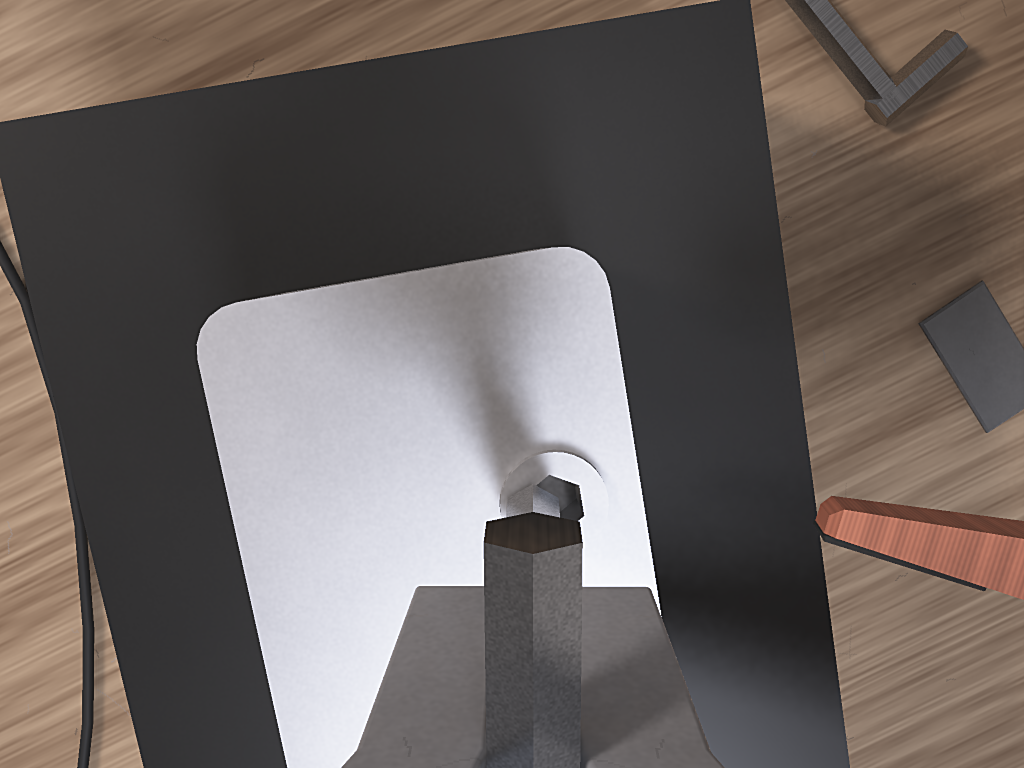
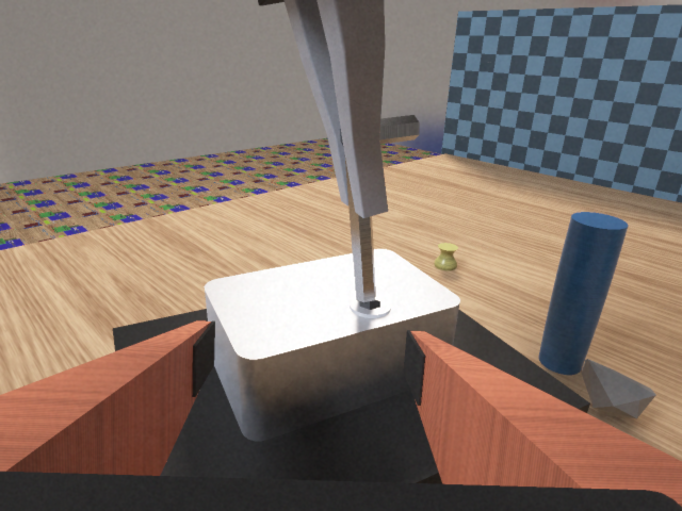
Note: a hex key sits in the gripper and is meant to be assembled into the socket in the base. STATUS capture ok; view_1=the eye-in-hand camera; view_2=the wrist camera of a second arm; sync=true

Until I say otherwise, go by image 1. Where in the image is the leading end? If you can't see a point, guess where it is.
x=533, y=510
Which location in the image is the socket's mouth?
x=554, y=505
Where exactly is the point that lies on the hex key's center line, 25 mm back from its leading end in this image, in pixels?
x=533, y=581
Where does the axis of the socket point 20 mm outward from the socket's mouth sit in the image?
x=568, y=545
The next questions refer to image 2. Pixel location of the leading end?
x=366, y=298
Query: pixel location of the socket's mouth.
x=370, y=303
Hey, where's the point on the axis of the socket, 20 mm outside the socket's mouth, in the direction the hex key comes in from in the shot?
x=373, y=257
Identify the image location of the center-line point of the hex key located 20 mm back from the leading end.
x=363, y=252
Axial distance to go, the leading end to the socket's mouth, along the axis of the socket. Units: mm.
0.5 mm
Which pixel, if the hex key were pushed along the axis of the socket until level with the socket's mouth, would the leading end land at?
x=366, y=299
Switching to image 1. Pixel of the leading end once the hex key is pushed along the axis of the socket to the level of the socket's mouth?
x=532, y=509
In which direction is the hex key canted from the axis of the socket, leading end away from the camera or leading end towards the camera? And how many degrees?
4.2 degrees towards
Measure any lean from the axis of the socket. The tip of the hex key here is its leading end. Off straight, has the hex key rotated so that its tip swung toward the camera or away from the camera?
Toward the camera
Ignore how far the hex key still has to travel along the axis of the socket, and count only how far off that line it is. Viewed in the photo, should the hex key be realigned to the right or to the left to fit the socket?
Right
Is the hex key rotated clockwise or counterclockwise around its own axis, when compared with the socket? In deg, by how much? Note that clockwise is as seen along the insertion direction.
9.4 degrees clockwise
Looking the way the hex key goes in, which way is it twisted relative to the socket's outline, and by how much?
Clockwise, 9.4°
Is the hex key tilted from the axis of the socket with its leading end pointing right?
Yes
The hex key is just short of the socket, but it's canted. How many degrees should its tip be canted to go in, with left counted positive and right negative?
+5.1°
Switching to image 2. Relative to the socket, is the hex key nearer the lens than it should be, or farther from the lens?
Farther
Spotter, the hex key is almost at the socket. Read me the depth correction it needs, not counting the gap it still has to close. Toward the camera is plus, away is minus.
+2.8 mm
